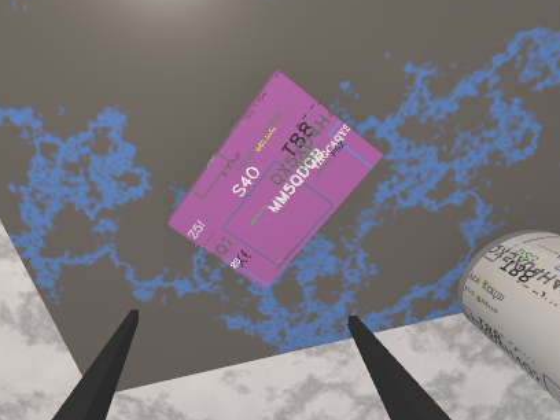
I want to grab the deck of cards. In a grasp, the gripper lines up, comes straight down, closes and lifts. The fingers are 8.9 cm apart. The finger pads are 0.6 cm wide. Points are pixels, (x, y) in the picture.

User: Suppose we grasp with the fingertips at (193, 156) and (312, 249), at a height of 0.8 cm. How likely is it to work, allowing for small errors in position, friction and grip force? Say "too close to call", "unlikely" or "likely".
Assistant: likely
